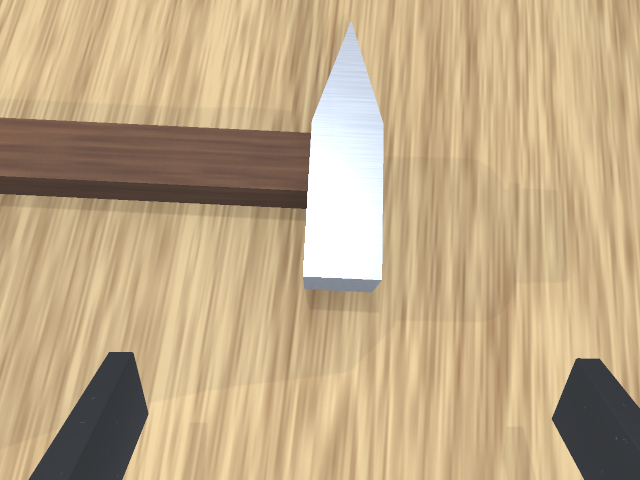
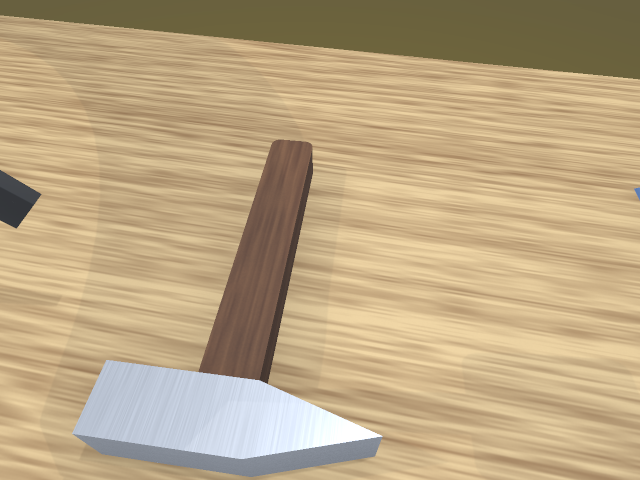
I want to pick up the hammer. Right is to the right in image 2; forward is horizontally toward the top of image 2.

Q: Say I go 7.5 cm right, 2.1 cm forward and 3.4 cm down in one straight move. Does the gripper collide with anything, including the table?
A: No
